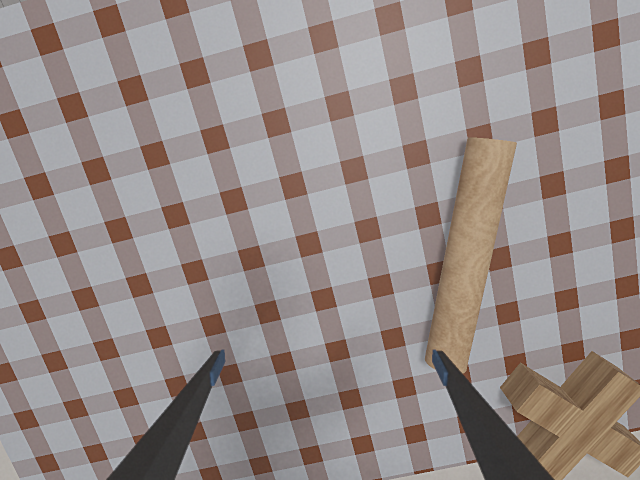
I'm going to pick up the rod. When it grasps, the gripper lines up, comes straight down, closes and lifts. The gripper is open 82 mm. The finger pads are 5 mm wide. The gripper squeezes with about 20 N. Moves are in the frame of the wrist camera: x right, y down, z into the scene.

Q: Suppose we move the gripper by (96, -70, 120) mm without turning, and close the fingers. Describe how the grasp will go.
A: It's held firmly, and lifts cleanly.

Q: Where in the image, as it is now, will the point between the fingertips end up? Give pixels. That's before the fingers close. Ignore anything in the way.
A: (464, 204)
